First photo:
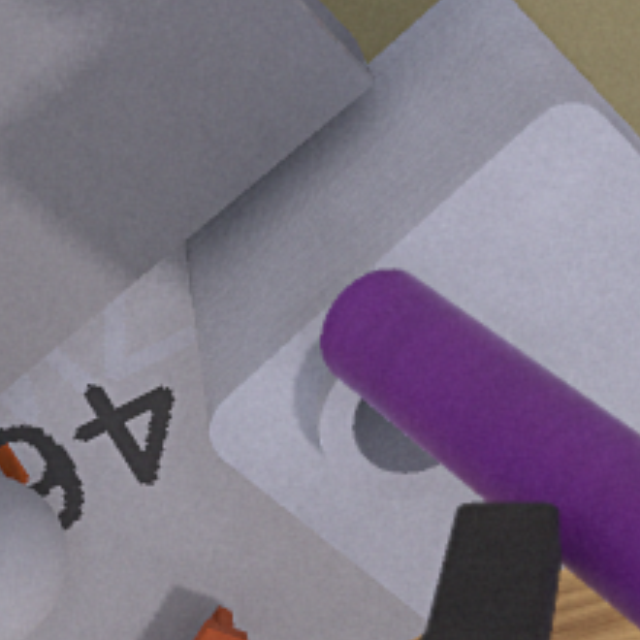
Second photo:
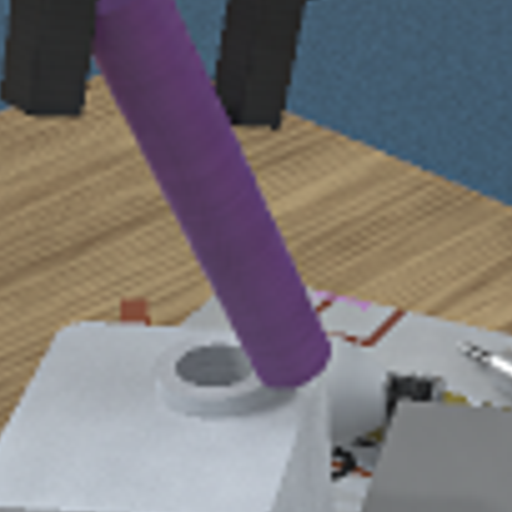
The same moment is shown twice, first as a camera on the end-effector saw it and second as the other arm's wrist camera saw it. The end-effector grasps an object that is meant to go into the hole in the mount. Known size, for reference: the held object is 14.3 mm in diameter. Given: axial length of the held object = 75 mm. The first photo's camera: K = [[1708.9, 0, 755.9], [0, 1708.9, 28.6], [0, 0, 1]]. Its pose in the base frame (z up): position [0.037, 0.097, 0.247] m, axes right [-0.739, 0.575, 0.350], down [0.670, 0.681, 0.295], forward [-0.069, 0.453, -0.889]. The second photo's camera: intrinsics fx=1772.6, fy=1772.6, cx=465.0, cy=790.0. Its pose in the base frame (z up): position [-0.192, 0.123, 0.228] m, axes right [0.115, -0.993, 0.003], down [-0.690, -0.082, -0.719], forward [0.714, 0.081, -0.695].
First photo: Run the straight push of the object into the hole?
Not yet. Swing the object's back end 20 degrees left and 6 degrees closer to the camera, pivoting on its tip. Move the object 0.0006 m right and 0.0174 m farther from the camera. Then guide it straight in.
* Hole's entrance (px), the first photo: [414, 419]
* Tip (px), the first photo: [376, 326]
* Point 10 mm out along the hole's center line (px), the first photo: [428, 462]
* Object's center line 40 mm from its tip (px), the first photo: [580, 482]
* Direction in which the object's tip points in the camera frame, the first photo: [-0.66, -0.26, 0.70]
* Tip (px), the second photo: [293, 359]
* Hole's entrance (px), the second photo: [216, 365]
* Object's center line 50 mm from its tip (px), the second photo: [180, 127]
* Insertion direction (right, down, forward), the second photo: [0.00, 0.72, 0.70]
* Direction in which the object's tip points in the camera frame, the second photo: [0.26, 0.51, 0.82]
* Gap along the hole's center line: 0.0064 m
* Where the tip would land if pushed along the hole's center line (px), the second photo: [295, 391]
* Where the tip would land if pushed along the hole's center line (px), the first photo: [368, 302]
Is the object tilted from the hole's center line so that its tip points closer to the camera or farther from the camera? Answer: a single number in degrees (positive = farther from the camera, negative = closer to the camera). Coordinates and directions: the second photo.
12
